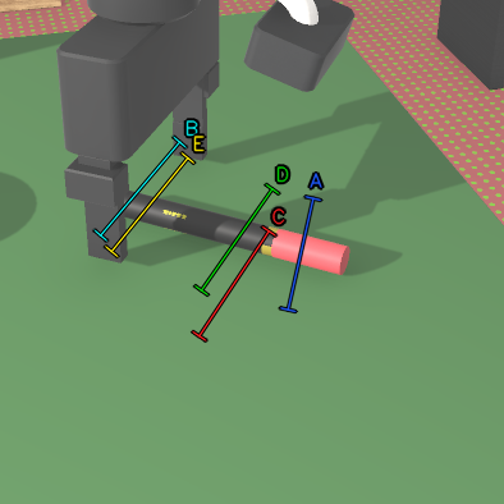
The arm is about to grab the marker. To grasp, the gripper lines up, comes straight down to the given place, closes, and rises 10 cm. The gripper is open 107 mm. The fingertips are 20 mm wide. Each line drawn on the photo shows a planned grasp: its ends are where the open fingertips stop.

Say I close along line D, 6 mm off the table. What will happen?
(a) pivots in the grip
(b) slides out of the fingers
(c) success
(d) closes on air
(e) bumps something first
c
